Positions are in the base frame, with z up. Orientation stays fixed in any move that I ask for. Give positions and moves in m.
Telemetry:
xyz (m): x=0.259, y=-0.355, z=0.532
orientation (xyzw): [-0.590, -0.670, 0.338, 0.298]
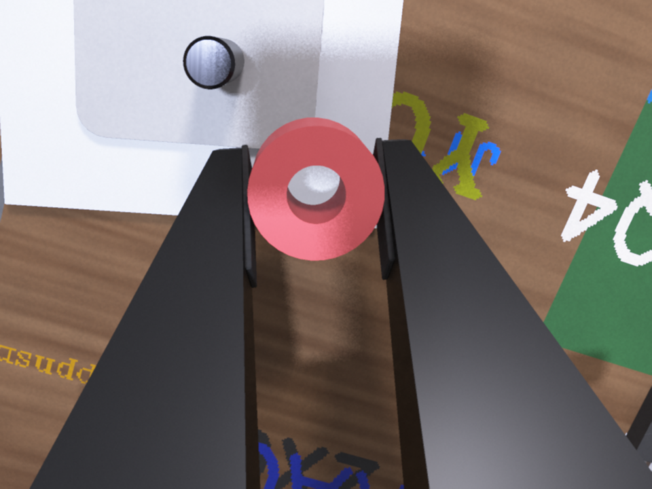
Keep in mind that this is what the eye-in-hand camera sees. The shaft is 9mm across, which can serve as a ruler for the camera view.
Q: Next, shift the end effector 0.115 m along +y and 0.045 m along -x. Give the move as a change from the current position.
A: x=-0.045, y=0.115, z=0.000
